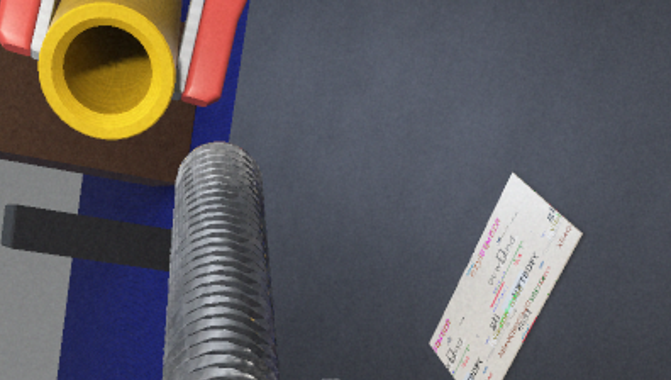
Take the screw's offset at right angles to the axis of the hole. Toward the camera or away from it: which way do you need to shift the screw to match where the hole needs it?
Toward
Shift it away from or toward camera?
Toward
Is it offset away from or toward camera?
Away
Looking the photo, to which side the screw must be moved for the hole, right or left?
Left
